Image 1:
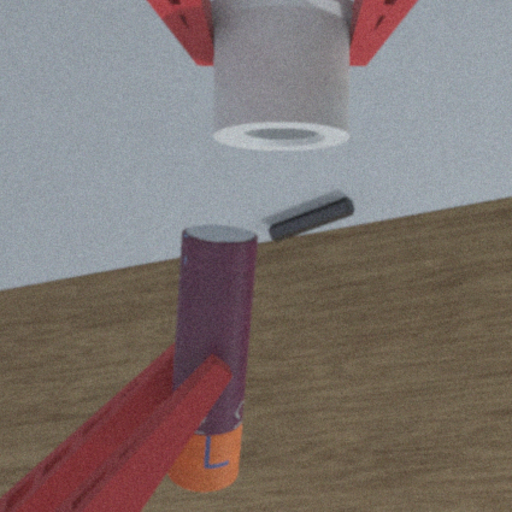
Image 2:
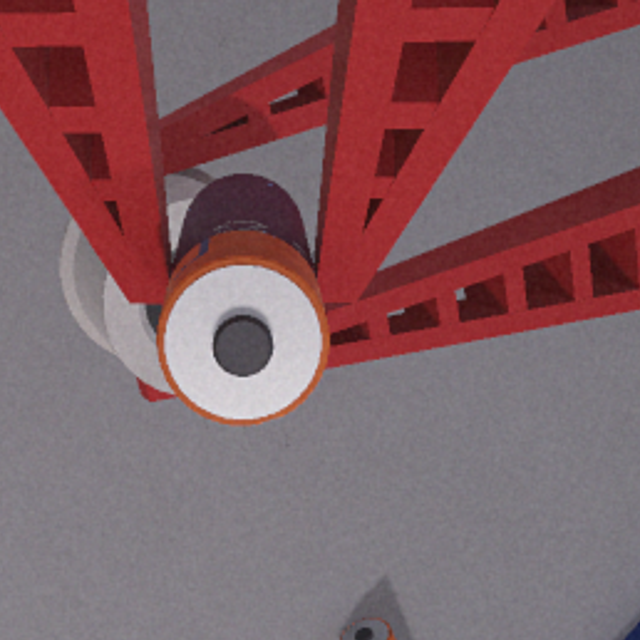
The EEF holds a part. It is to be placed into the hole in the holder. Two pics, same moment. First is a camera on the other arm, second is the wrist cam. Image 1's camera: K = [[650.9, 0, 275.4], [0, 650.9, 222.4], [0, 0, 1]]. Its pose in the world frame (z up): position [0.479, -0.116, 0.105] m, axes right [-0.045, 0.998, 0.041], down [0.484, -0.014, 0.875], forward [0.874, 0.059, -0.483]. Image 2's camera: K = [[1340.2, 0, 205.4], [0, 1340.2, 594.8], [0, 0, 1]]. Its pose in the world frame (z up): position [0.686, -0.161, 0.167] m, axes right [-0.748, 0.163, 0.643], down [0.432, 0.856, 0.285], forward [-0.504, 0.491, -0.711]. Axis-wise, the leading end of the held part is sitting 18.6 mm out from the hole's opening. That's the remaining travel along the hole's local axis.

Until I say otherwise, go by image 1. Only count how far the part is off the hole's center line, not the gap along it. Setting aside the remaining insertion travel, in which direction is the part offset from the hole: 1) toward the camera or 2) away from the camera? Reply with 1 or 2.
1
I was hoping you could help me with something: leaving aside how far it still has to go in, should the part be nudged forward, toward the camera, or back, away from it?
back
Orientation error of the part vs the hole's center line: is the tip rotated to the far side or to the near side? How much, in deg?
17 degrees to the near side
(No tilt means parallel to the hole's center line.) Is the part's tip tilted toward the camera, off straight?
Yes.
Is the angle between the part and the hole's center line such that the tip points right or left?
right
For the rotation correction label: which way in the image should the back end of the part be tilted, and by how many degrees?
Right, 4°
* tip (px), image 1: [220, 232]
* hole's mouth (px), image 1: [281, 137]
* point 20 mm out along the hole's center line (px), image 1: [280, 241]
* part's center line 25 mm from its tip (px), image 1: [211, 357]
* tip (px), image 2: [242, 236]
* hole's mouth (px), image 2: [201, 300]
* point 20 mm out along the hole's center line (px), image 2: [246, 338]
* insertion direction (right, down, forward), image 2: [-0.27, -0.42, 0.87]
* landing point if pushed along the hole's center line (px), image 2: [200, 209]
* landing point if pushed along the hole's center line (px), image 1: [221, 134]
